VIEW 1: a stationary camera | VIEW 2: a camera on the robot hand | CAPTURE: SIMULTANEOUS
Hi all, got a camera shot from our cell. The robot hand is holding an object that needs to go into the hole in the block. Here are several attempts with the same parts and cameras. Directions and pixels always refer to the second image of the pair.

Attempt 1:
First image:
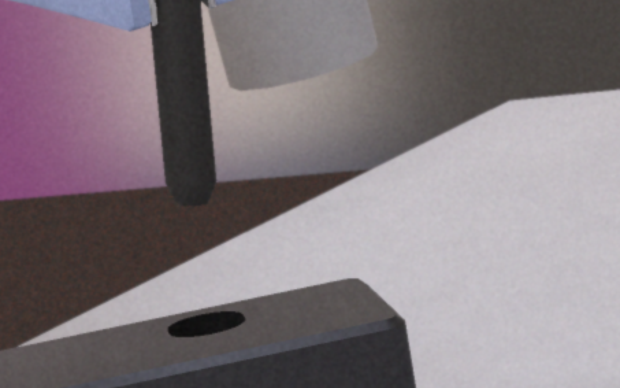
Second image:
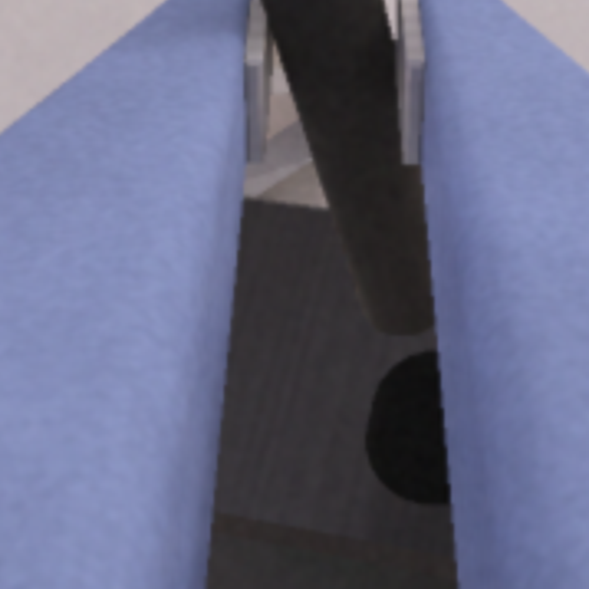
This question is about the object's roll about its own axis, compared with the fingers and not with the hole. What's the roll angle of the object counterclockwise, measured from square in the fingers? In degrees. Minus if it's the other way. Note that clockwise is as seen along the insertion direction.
0
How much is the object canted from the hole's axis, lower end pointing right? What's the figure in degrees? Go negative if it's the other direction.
6
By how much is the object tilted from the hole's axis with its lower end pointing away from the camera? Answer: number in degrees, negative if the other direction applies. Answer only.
0
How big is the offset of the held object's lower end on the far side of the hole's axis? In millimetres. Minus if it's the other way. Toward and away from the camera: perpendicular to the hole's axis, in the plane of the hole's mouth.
0.5

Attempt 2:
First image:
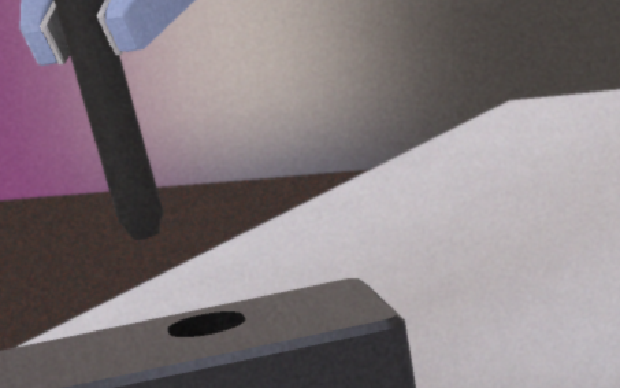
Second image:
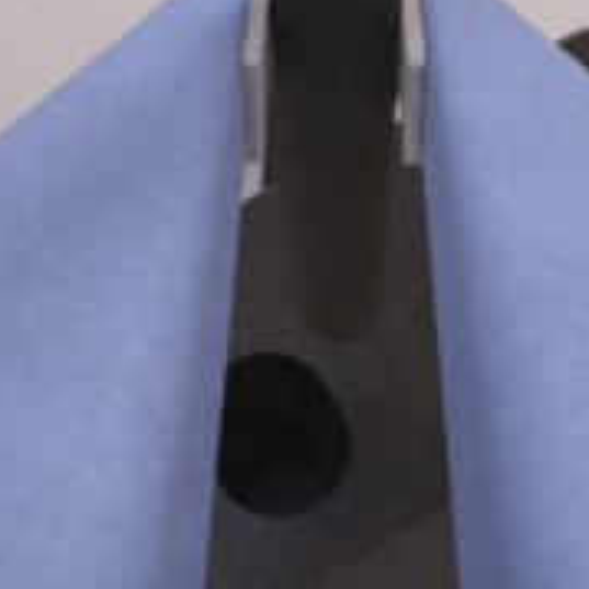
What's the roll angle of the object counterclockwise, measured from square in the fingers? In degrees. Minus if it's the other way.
30
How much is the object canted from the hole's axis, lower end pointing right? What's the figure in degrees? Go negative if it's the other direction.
-2
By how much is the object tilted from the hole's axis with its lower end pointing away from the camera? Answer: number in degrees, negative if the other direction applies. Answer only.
-8
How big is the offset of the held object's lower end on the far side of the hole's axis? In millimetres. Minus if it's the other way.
3.7

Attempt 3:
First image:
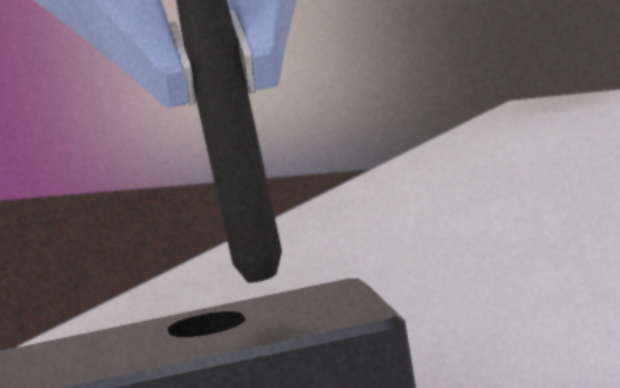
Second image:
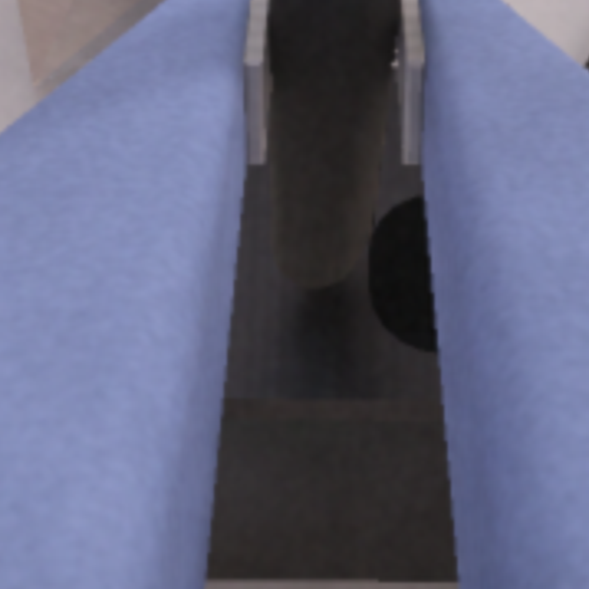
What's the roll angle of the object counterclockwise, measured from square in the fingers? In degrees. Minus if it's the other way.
-29
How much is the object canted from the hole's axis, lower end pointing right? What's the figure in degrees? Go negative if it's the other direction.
-2
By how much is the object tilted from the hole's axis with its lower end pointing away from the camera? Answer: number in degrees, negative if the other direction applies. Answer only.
3
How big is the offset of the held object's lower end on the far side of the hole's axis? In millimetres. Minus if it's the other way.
-1.7

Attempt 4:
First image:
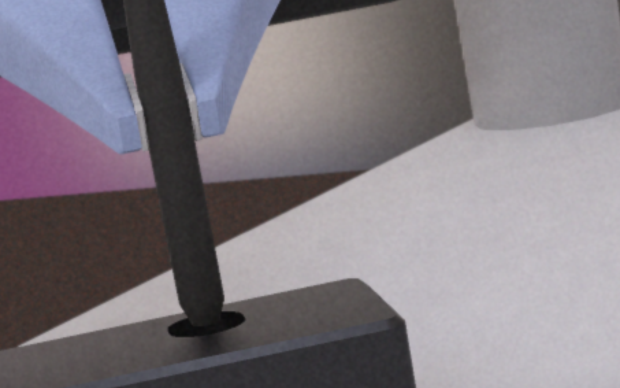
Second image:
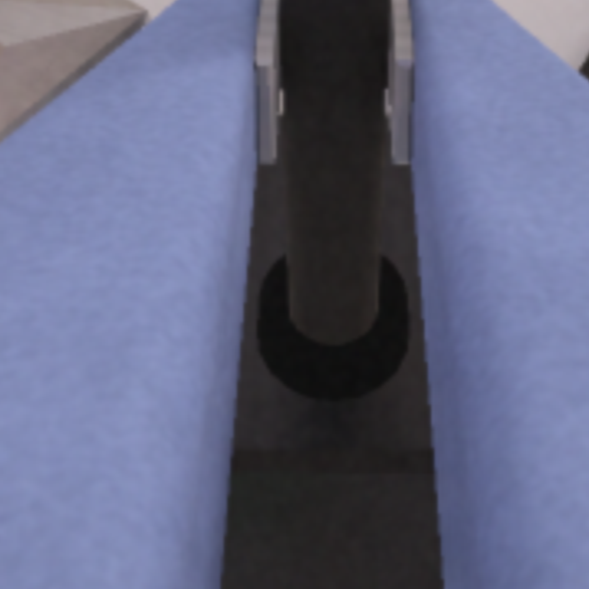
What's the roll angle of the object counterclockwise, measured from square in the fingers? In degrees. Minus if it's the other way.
0
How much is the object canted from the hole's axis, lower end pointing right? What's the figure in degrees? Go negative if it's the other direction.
0
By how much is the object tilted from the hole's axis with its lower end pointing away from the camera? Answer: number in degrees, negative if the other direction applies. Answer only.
0
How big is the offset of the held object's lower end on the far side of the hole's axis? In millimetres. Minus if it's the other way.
0.0
